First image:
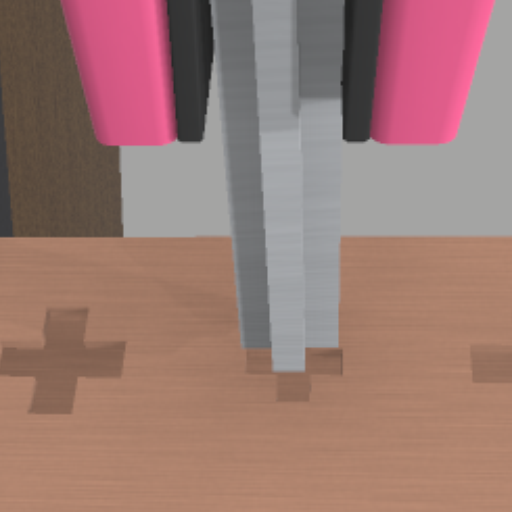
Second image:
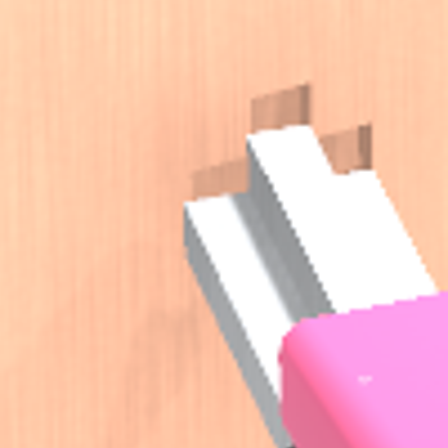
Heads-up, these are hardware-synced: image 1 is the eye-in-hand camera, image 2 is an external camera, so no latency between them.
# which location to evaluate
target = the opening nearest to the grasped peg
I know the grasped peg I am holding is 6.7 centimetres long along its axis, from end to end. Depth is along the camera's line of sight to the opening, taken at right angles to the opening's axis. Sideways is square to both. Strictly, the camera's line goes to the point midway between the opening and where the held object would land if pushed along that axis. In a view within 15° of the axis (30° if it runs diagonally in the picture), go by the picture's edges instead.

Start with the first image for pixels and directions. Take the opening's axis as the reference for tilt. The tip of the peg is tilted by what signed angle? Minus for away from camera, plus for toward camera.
+10°

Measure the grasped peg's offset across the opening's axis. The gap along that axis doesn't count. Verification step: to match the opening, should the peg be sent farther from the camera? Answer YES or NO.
NO

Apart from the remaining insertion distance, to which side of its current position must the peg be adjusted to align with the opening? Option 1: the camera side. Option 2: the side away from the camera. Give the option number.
1

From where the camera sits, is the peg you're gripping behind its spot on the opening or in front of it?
Behind

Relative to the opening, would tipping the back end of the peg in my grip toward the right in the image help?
Yes

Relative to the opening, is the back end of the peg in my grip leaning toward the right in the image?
No
